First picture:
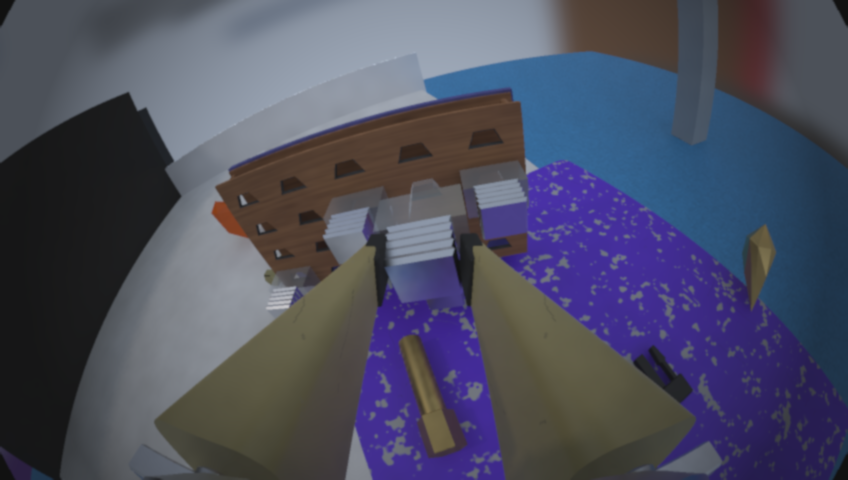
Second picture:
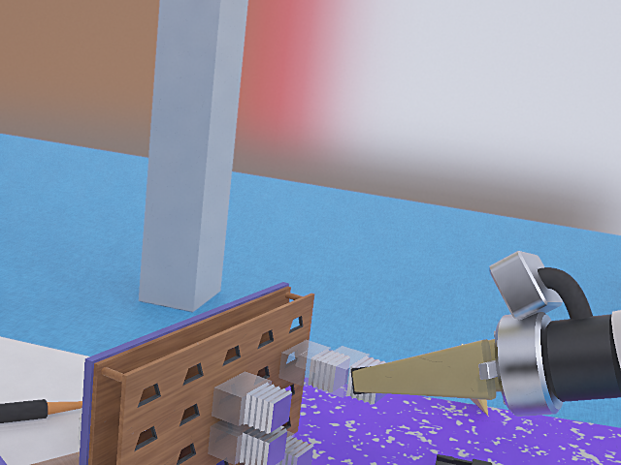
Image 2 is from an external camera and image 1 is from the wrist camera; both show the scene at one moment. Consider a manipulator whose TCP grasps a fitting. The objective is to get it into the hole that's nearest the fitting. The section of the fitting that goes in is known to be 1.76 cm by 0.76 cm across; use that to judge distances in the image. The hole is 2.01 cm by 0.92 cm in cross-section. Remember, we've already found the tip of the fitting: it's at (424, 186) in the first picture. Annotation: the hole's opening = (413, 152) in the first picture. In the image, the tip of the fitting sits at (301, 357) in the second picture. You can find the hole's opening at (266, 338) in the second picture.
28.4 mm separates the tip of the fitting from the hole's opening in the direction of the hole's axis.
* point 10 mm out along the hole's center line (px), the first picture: (412, 159)
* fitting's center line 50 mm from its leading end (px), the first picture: (424, 251)
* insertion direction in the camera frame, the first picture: [0.01, -0.66, 0.75]
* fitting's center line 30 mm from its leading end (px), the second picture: (337, 369)
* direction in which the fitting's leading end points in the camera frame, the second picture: [-0.87, -0.21, 0.45]
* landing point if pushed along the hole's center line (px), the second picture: (268, 347)
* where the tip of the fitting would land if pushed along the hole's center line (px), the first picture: (424, 162)
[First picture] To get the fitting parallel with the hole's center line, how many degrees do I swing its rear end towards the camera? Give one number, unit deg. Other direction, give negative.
0
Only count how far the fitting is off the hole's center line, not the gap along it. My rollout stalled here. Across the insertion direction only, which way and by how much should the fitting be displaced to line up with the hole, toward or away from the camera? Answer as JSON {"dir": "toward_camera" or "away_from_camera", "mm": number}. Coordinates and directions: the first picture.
{"dir": "toward_camera", "mm": 6.5}
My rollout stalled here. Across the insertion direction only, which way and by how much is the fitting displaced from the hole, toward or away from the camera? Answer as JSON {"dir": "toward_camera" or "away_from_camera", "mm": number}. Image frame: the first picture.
{"dir": "away_from_camera", "mm": 6.5}
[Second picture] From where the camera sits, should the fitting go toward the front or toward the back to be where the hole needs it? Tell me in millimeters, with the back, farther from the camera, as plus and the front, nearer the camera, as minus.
-7.9 mm
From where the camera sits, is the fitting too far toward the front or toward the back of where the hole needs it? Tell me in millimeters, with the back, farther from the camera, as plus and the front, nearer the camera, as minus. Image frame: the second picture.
+7.9 mm
